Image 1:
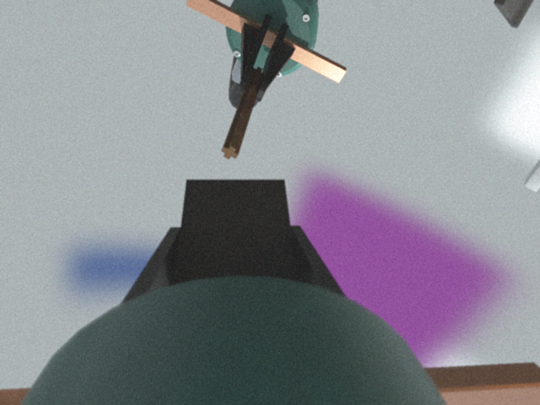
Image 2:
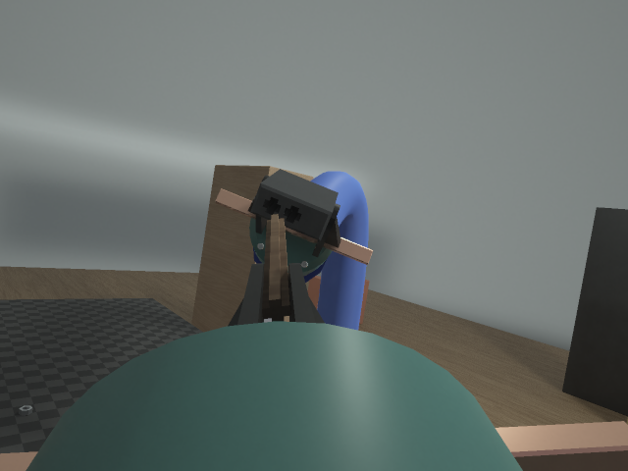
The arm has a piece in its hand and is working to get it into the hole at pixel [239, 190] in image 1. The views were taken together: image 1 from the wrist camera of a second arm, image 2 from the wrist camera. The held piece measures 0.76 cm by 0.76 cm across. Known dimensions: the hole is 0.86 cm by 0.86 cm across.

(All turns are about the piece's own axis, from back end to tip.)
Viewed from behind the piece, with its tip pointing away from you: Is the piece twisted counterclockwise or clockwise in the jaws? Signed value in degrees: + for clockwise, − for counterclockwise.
-7.2
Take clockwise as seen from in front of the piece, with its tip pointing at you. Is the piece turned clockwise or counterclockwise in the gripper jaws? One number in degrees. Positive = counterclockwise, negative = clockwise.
-7.2
